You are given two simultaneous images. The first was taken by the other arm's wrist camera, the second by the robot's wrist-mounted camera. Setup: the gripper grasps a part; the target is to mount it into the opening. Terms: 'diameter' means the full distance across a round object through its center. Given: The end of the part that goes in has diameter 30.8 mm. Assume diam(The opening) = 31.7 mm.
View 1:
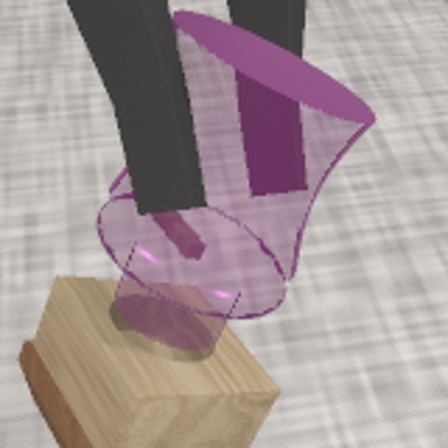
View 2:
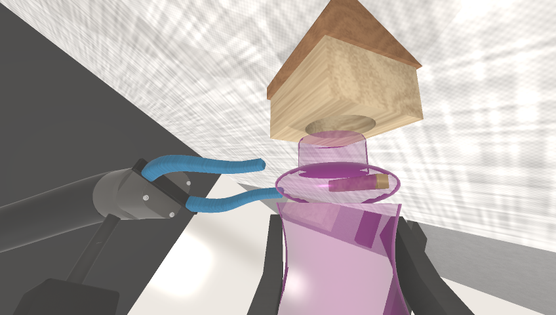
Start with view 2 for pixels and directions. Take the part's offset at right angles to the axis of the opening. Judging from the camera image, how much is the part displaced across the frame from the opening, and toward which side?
4.0 mm toward the left
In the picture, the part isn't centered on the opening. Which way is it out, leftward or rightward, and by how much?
Leftward, 4.0 mm
